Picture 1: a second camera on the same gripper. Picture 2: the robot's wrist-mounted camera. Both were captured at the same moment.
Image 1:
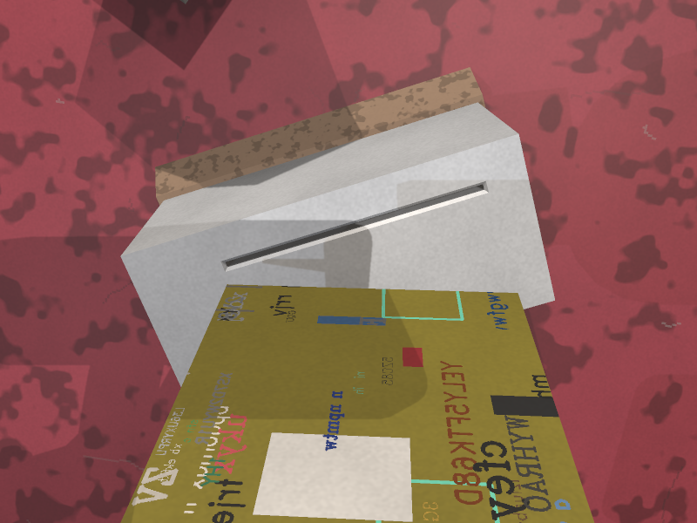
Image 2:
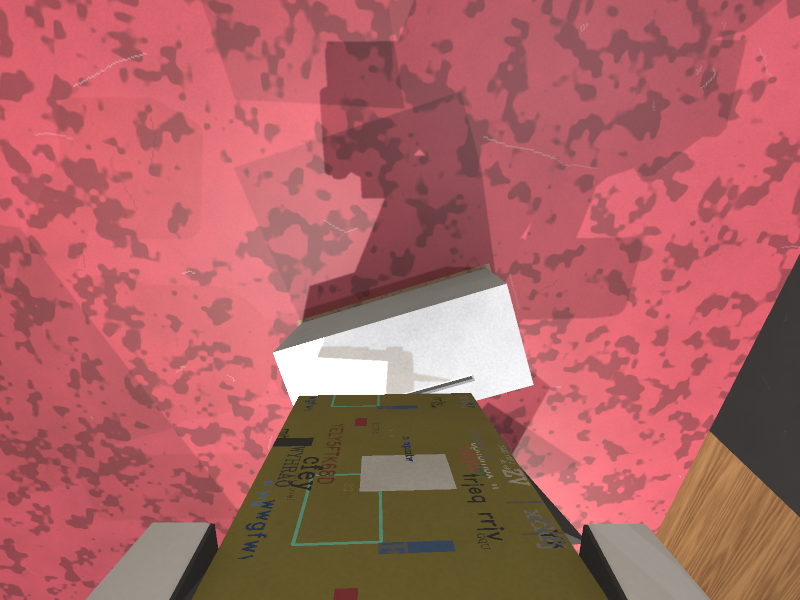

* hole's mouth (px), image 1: (352, 227)
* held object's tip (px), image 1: (371, 290)
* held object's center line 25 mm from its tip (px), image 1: (366, 368)
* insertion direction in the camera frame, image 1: [-0.03, -0.37, 0.93]
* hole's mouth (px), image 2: (396, 398)
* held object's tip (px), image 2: (386, 395)
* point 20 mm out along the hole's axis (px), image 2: (394, 426)
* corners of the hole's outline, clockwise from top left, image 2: (326, 416), (468, 377), (469, 380), (327, 419)
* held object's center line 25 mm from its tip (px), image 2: (388, 427)
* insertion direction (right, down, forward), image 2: [0.03, -0.20, 0.98]
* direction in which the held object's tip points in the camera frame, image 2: [-0.05, -0.12, 0.99]
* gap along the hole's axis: 14.1 mm
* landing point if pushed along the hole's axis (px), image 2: (388, 378)
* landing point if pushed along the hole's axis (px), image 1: (367, 262)
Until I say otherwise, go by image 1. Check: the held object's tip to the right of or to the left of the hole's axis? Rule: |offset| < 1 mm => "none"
right
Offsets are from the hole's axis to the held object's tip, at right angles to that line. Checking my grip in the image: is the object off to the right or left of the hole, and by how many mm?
Right, 2.0 mm
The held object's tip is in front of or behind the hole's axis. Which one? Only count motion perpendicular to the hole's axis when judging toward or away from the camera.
behind
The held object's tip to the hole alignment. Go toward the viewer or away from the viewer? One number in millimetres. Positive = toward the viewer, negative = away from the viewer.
7.9
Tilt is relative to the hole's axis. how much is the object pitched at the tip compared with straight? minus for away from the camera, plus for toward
+4°
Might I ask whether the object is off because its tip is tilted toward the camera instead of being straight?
Yes
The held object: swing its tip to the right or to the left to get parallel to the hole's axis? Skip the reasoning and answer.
left
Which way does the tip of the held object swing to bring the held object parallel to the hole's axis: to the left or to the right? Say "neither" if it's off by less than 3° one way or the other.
left
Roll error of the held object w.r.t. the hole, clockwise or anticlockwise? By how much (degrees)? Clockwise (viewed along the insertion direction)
17° clockwise
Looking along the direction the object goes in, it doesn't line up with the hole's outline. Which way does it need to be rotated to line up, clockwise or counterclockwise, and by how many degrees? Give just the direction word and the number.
counterclockwise 17
